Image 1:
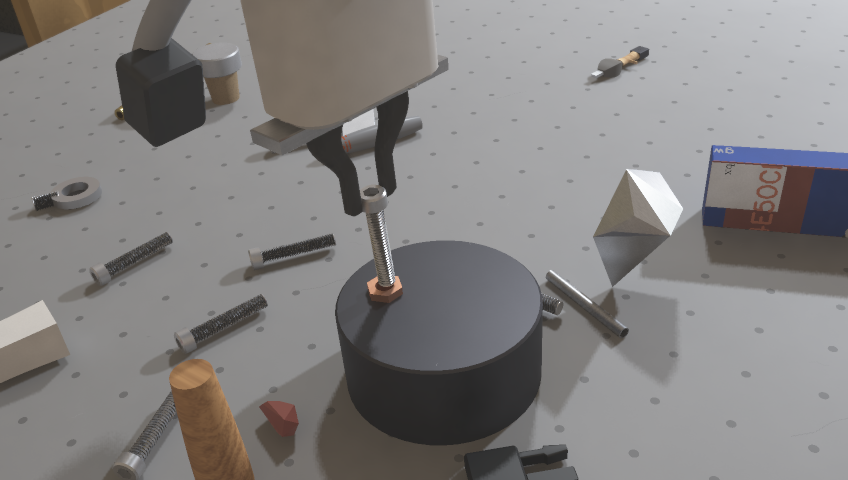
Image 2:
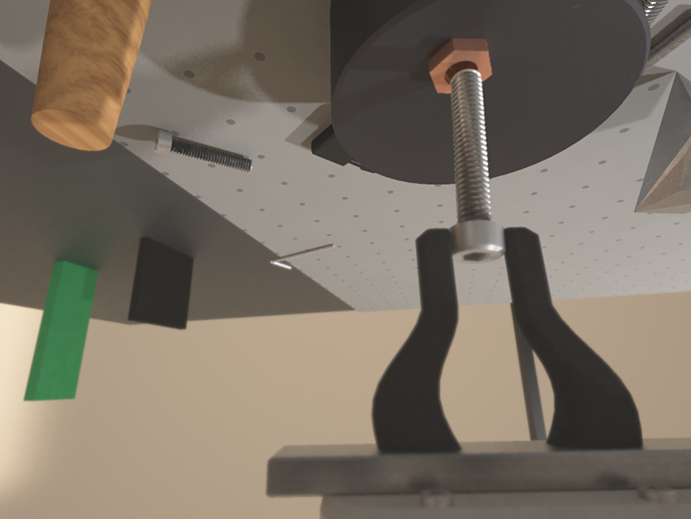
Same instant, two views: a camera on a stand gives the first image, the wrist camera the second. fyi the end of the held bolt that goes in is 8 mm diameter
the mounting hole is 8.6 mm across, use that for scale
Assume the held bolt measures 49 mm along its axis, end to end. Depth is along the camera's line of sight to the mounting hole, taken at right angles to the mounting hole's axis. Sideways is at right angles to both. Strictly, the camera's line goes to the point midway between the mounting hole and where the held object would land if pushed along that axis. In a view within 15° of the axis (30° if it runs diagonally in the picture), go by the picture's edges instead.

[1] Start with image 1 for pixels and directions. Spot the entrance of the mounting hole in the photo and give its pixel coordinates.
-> (384, 284)

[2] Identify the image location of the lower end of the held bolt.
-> (387, 281)

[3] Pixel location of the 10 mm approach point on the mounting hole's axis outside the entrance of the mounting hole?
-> (382, 267)

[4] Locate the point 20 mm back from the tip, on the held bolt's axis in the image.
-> (380, 247)

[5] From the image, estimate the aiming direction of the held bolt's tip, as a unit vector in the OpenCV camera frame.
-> [0.11, 0.78, 0.62]

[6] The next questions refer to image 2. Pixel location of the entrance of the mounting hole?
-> (460, 73)

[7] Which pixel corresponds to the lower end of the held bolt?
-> (465, 79)

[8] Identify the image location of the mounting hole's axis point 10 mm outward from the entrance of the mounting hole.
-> (465, 104)

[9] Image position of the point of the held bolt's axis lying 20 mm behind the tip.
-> (469, 144)

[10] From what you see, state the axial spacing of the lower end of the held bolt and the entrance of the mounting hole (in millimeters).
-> 1.4

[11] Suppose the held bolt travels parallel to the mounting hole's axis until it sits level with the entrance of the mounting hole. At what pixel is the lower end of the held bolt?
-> (465, 75)

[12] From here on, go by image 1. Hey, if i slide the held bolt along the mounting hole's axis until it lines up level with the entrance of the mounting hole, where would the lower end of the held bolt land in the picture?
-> (387, 284)

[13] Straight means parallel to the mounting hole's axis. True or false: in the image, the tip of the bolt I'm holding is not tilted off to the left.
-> True

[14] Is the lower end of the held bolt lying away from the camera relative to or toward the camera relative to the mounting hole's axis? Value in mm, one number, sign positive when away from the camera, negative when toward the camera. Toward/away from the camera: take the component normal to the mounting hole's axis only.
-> 0.4

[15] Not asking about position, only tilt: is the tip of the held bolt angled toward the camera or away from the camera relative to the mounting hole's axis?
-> away
